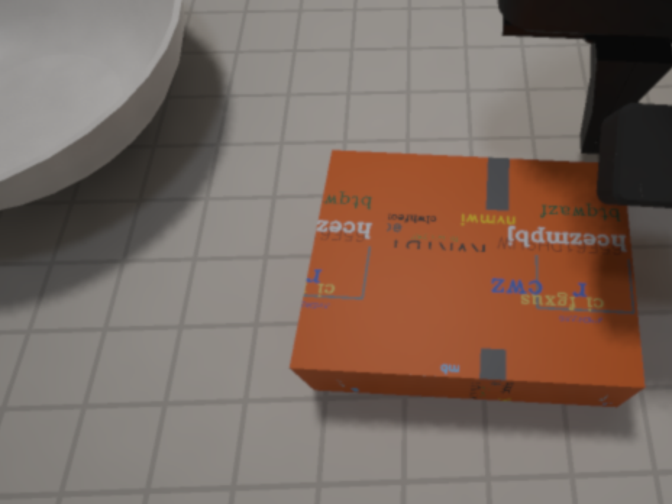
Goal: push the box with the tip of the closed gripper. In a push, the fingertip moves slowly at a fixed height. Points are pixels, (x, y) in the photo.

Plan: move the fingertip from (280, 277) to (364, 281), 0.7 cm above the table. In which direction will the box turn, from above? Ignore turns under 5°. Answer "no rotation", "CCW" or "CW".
no rotation
